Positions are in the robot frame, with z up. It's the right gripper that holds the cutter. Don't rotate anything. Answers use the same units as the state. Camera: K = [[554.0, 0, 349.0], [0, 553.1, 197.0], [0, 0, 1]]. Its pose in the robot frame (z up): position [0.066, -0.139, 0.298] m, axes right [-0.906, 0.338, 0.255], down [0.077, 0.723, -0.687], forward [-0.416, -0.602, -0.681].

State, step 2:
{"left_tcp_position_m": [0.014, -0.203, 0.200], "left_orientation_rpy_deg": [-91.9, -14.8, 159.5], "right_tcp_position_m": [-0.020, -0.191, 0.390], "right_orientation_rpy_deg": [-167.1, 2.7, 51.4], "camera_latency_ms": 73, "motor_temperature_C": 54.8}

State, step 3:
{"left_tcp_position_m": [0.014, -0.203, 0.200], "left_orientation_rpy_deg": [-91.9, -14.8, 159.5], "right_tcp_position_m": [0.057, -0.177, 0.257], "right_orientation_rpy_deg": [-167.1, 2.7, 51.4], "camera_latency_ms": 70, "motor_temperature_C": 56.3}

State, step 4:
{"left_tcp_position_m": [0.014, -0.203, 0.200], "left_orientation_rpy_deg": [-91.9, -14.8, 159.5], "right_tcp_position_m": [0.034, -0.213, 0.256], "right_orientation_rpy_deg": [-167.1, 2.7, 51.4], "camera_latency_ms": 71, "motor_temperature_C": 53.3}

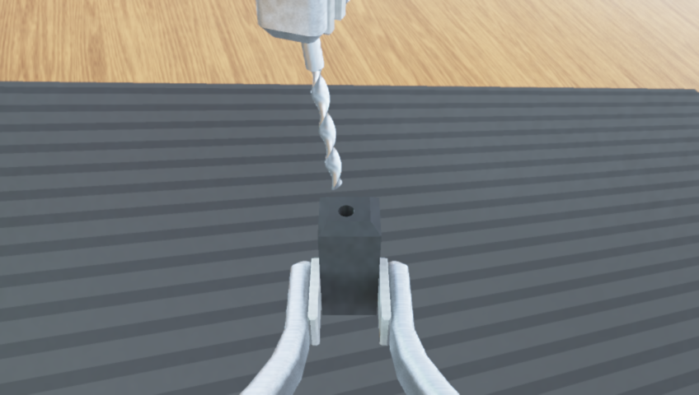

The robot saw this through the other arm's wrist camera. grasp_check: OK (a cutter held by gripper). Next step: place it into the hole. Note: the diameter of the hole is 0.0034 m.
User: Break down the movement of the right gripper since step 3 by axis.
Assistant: [-0.023, -0.036, -0.001]
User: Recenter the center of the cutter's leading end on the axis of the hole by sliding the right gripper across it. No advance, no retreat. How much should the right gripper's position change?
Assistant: [-0.002, 0.001, 0.000]
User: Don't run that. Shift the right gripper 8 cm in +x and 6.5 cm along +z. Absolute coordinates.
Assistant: [0.114, -0.213, 0.321]
